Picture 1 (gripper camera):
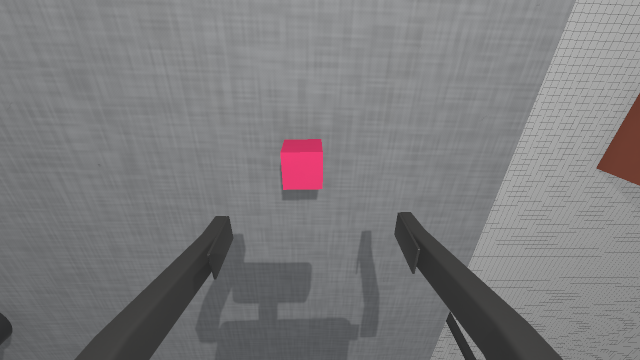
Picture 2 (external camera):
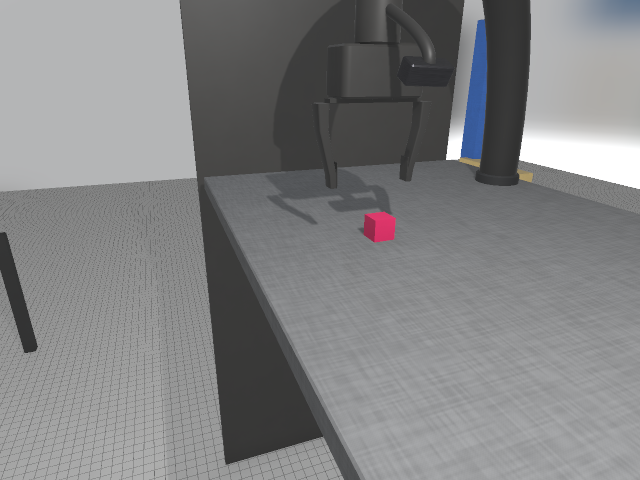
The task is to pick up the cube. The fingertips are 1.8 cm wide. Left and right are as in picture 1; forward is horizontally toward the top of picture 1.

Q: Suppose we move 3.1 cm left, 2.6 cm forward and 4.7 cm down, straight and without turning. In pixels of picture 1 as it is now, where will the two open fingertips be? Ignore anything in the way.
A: (202, 163) and (342, 160)

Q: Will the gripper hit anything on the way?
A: No.
